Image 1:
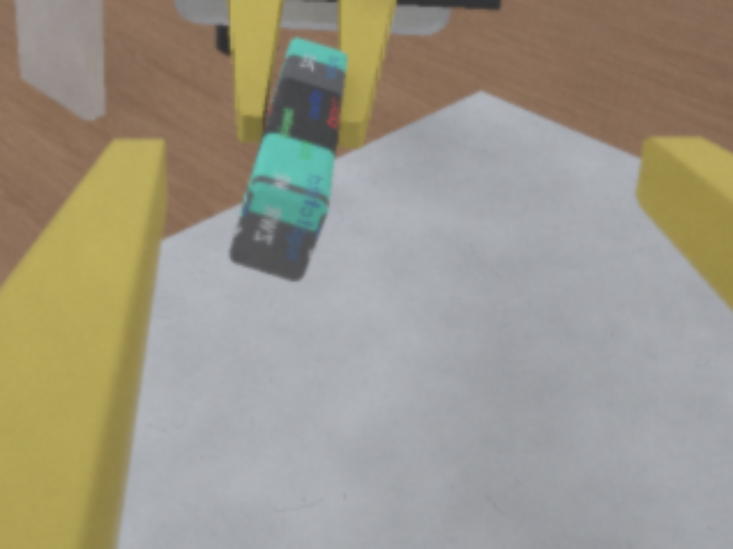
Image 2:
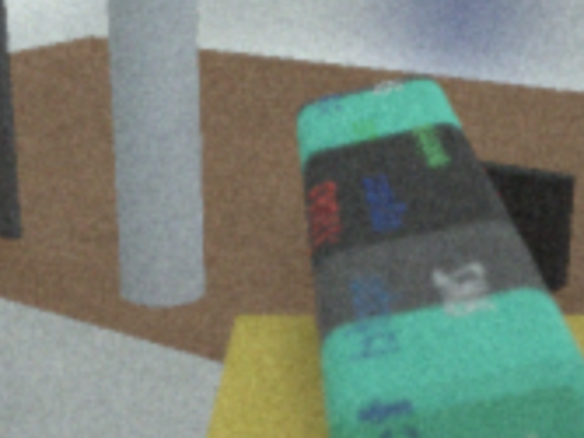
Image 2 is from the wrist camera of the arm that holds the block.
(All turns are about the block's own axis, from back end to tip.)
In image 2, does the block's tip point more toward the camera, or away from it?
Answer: Away

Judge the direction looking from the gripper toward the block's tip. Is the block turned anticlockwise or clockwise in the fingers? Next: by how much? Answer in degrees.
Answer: Anticlockwise, 14 deg

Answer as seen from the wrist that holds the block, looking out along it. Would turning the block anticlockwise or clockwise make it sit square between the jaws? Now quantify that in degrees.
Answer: Clockwise, 14 deg

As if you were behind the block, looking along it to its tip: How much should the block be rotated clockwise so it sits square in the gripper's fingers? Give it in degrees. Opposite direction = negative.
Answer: 14
